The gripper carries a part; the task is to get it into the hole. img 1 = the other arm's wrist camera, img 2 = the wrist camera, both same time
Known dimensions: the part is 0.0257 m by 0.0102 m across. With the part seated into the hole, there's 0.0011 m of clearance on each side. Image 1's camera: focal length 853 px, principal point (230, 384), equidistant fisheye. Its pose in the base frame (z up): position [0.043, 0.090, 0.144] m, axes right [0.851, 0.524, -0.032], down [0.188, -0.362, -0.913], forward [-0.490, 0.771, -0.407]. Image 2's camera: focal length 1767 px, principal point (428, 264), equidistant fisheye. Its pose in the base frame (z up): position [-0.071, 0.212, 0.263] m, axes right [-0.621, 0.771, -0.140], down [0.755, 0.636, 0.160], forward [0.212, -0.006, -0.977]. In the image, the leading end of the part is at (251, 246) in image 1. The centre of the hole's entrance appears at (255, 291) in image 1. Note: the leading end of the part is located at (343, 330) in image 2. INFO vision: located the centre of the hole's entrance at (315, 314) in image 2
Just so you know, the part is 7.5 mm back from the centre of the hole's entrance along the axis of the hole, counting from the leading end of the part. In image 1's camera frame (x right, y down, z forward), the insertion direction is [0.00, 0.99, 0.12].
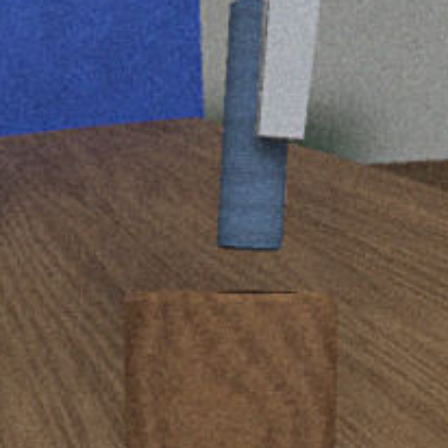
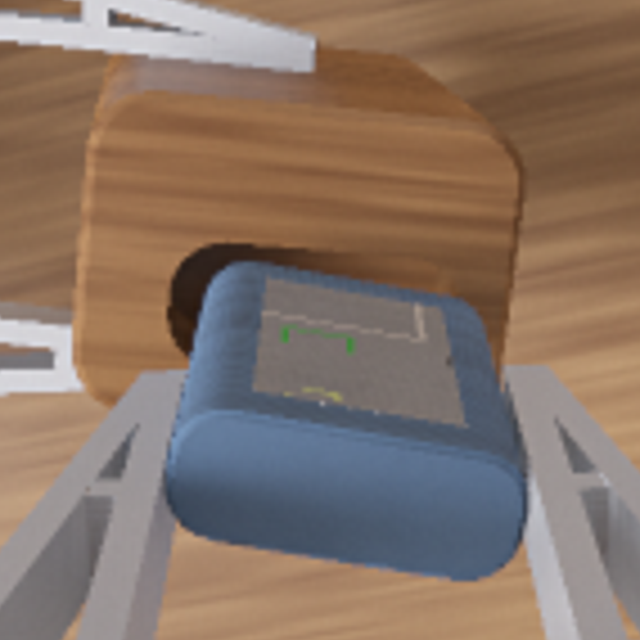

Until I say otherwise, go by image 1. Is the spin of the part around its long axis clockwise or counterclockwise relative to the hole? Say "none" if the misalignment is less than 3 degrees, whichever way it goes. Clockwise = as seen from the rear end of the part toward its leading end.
Clockwise

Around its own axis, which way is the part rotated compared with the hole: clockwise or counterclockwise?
Clockwise

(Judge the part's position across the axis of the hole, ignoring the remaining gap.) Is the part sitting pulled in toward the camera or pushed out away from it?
Pushed out away from the camera, 1.8 mm.

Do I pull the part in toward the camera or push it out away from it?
Pull it in toward the camera, 1.8 mm.

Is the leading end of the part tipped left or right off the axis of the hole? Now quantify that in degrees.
3 degrees left

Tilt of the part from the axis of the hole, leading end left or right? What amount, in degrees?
3 degrees left

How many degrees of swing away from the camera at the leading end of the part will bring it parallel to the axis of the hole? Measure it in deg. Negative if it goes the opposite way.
-5

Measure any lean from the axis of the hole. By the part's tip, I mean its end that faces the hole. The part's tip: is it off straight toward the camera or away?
Away, by 5°.

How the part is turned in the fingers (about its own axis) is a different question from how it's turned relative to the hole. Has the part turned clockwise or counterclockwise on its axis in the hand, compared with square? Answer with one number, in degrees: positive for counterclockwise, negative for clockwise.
-11
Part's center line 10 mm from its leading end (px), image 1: (254, 186)
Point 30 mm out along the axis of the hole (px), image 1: (255, 111)
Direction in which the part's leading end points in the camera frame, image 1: [-0.05, 0.98, 0.21]
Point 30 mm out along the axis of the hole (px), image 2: (349, 410)
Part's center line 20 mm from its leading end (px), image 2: (345, 406)
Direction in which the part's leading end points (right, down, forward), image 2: [-0.05, -0.27, 0.96]
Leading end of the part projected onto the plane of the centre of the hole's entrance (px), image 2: (335, 309)
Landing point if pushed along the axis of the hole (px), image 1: (251, 291)

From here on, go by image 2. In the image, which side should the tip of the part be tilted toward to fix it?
Left

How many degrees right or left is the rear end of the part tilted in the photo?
6° left.
